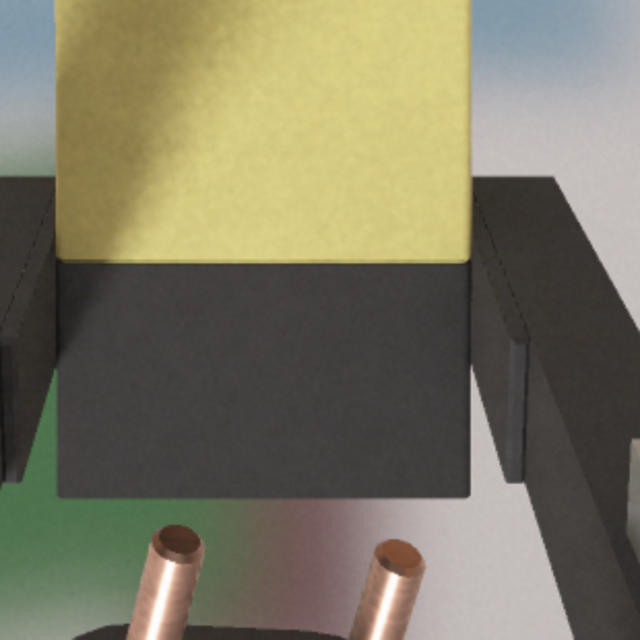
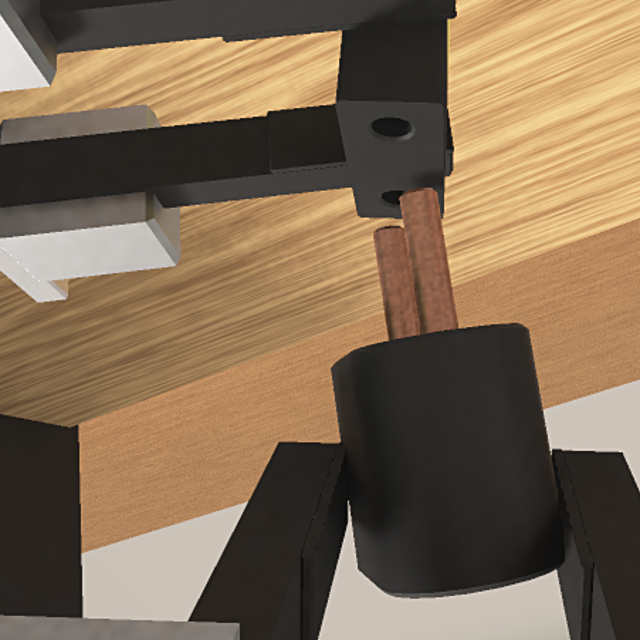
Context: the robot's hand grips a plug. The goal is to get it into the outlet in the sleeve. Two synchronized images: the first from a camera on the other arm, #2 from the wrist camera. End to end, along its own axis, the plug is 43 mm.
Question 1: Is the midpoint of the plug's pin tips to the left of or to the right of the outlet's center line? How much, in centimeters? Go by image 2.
Right, 0.11 cm

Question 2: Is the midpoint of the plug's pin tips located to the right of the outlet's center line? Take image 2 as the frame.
Yes

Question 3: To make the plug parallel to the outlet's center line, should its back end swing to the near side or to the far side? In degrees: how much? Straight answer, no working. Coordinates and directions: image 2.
Near side, 13°

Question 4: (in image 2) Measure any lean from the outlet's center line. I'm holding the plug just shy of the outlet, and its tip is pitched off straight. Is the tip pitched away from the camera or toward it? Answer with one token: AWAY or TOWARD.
TOWARD

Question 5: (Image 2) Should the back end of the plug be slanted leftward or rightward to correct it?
It should be slanted leftward.

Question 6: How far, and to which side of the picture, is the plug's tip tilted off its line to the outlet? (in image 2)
12° to the left

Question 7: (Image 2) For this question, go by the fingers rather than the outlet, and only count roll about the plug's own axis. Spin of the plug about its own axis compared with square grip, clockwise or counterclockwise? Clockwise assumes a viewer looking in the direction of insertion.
Clockwise

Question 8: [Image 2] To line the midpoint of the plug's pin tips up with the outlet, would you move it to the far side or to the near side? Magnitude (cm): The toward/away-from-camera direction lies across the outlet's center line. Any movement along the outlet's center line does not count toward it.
Far side, 0.25 cm

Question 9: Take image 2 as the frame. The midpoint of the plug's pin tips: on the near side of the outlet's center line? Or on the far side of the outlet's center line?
Near side

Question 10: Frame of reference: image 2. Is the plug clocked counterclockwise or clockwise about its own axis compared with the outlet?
Clockwise
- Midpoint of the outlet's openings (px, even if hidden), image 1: [263, 462]
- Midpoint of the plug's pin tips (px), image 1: [293, 546]
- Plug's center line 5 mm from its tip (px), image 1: [278, 598]
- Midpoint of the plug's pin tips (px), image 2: [401, 211]
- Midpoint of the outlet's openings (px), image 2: [395, 167]
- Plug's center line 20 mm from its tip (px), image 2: [426, 371]
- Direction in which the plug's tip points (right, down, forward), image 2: [-0.16, -0.97, 0.18]
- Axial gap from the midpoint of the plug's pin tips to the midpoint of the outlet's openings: 0.75 cm
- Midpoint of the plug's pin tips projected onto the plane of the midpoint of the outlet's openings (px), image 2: [404, 158]
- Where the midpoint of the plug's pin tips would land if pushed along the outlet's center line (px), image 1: [293, 455]
